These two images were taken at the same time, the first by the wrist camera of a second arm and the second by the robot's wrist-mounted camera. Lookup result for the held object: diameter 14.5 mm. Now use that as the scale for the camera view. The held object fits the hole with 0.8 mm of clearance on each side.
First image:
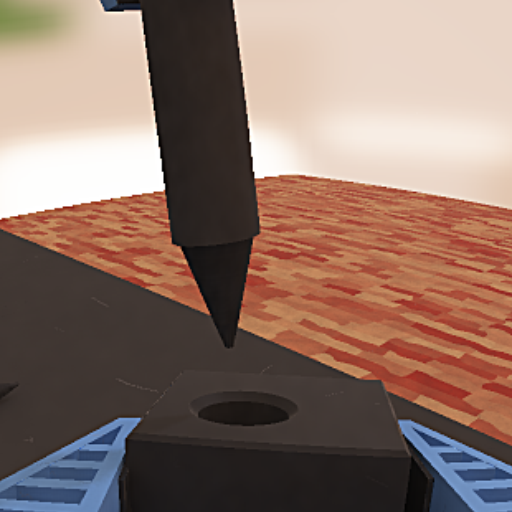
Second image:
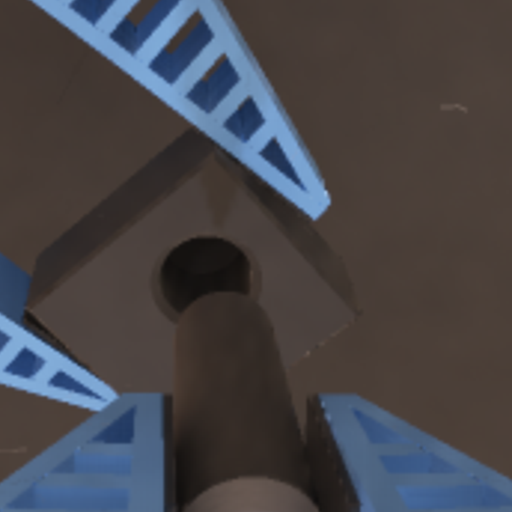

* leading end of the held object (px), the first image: (229, 346)
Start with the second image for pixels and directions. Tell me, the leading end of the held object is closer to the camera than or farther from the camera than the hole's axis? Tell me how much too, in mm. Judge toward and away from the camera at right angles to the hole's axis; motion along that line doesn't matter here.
2.0 mm closer
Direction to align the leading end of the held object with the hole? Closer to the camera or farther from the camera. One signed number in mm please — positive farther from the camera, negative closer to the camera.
2.0
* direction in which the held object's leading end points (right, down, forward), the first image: [0.12, 0.93, 0.34]
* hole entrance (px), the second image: (206, 282)
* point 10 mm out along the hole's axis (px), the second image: (208, 310)
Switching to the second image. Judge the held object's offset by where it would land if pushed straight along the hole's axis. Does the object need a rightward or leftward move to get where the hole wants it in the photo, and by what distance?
Leftward, 1.9 mm
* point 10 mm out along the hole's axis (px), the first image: (245, 351)
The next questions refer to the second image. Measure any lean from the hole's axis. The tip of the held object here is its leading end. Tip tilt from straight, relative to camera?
10° away from the camera.
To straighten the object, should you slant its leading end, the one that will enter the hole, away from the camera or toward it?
toward
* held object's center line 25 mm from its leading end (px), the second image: (226, 353)
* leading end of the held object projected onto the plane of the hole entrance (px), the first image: (228, 406)
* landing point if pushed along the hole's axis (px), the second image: (216, 271)
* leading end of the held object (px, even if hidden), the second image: (219, 300)
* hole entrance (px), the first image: (243, 406)
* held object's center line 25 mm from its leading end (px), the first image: (211, 200)
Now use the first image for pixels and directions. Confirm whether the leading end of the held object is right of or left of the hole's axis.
left
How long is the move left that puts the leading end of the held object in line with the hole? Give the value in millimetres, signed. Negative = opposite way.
-2.7
